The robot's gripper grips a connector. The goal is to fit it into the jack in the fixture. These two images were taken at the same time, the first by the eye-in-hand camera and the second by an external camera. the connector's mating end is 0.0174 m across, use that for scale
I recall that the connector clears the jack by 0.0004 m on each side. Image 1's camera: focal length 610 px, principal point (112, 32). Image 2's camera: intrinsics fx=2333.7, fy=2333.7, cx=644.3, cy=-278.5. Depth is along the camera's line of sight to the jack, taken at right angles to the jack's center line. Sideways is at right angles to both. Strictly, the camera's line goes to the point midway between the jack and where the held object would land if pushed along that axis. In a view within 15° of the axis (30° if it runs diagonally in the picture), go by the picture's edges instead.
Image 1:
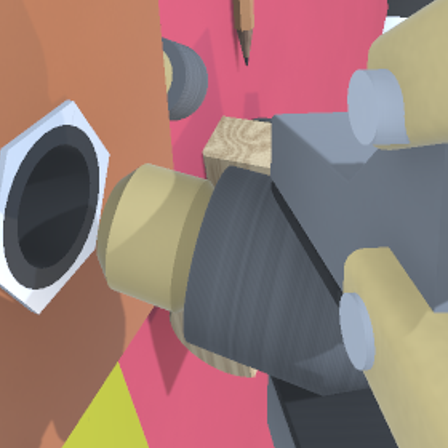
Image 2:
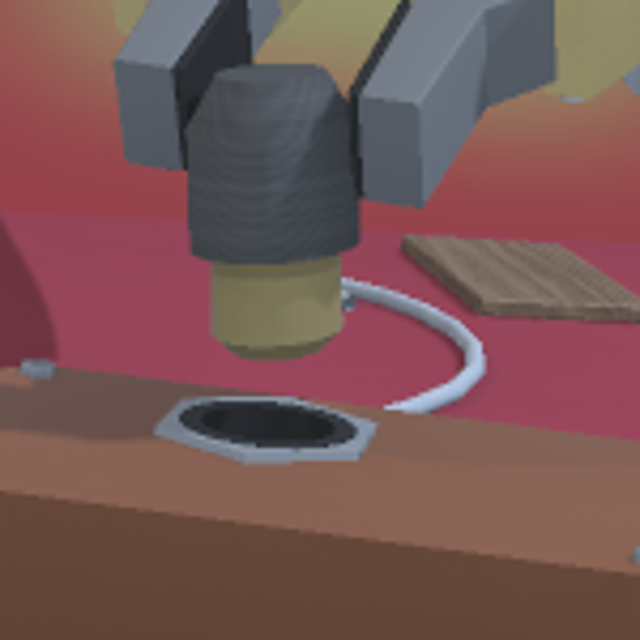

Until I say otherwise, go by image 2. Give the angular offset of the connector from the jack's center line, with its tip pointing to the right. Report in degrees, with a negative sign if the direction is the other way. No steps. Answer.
8
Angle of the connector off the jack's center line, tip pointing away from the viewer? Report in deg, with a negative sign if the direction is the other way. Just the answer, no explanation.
3
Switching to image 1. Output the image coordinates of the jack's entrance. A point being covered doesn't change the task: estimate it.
(56, 205)
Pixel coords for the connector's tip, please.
(116, 219)
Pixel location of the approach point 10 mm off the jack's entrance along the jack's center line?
(114, 220)
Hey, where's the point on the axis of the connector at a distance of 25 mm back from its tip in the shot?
(298, 279)
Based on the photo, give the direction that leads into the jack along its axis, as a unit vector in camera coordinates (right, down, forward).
[-0.86, -0.07, 0.51]
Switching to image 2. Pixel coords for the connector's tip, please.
(277, 348)
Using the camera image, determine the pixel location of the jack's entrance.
(268, 424)
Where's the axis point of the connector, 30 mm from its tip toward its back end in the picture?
(272, 125)
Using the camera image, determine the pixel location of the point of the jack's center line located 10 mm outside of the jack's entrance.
(278, 348)
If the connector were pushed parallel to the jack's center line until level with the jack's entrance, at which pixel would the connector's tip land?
(268, 424)
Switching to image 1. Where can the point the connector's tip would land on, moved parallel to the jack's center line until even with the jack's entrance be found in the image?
(57, 204)
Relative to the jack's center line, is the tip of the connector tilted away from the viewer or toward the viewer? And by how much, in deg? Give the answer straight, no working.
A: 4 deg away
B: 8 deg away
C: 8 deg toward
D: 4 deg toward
C
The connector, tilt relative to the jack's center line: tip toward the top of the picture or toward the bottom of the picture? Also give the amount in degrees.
up, 3 deg
